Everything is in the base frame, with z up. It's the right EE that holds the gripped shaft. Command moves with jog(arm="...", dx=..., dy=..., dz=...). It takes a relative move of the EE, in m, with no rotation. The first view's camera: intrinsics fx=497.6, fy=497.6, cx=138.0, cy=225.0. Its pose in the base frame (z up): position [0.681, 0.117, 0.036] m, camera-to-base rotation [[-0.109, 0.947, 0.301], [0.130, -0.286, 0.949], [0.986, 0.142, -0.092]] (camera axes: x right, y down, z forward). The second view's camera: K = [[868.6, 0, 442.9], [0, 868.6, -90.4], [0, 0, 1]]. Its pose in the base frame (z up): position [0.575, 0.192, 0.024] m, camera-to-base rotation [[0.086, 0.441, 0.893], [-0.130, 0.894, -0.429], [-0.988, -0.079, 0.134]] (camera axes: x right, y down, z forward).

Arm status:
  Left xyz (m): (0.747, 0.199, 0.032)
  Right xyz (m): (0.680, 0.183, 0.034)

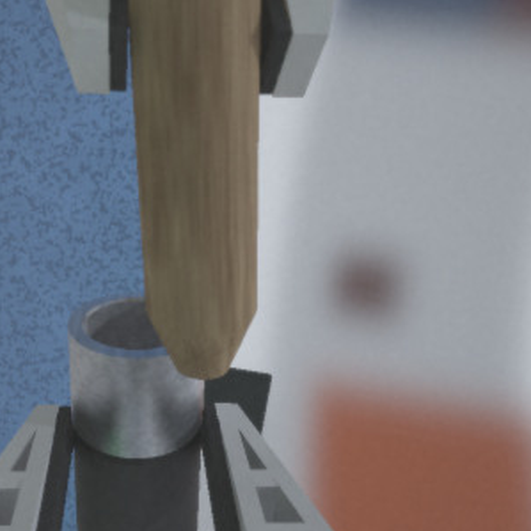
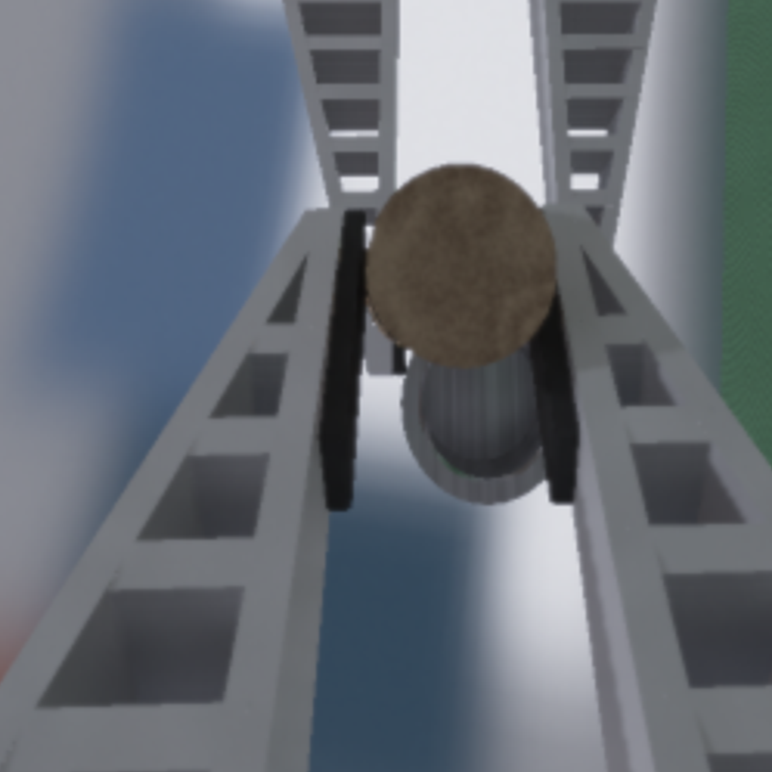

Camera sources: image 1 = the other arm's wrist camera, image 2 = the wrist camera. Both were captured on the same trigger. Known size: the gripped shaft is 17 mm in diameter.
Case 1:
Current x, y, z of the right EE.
(0.680, 0.183, 0.034)
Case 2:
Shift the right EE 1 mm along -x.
jog(arm="right", dx=-0.001, dy=0.000, dz=0.000)
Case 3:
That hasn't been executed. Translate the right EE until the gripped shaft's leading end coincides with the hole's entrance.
jog(arm="right", dx=0.002, dy=0.014, dz=-0.012)
